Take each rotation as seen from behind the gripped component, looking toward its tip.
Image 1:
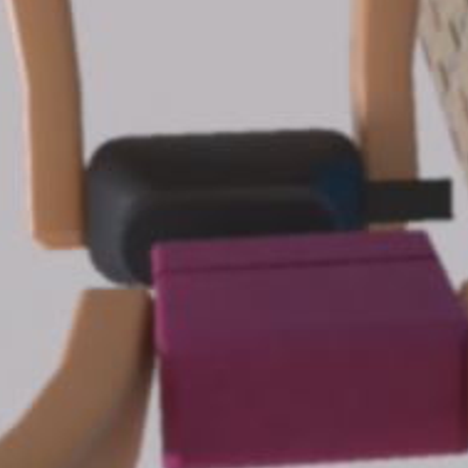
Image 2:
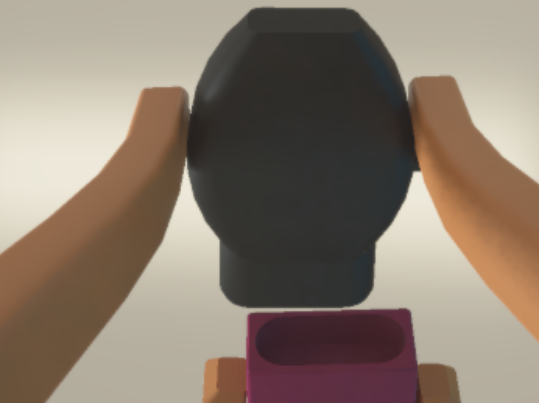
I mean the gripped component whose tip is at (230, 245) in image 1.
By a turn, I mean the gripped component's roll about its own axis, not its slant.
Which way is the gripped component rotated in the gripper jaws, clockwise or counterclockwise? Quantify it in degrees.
0 degrees
